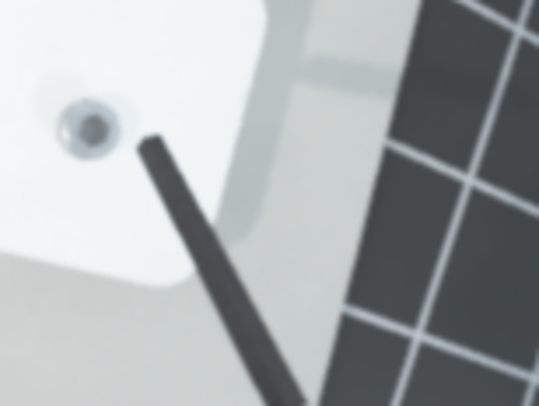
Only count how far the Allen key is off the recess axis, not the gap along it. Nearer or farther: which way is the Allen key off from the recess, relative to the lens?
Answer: Farther
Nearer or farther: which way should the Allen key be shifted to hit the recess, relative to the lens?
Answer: Nearer
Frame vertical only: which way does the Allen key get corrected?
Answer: Toward the top
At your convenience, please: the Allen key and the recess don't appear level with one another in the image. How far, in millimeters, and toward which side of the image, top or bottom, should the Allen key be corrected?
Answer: Toward the top, 1.0 mm
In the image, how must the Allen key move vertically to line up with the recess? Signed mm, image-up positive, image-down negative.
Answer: +1.0 mm
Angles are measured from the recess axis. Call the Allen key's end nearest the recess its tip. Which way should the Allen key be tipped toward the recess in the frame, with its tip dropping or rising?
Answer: dropping
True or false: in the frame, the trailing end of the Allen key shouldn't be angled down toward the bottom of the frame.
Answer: True
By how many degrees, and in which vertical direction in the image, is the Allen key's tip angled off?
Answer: 29° up
